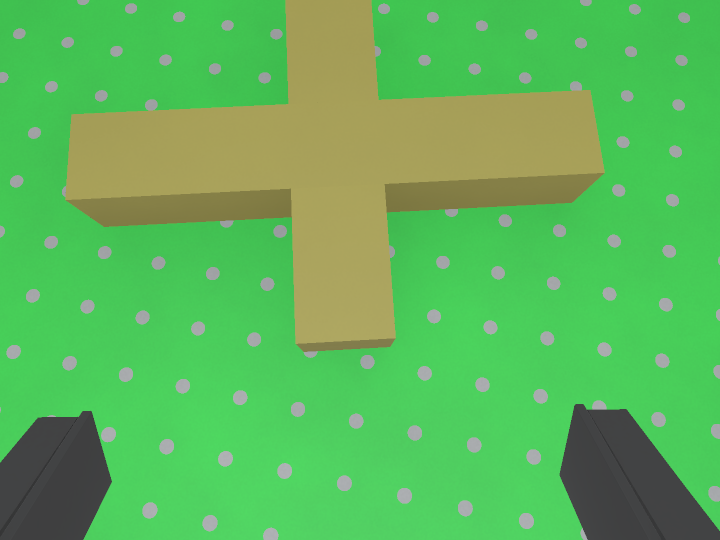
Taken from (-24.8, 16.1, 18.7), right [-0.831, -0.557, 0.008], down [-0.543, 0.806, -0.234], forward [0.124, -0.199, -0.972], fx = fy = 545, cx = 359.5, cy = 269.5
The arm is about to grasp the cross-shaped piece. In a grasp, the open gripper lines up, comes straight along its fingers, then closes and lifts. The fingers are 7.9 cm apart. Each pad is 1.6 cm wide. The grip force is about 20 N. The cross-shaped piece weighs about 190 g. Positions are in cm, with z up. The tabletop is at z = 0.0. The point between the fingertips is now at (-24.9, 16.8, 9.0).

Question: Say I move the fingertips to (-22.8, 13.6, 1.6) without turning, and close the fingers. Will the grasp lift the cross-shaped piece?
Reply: Yes
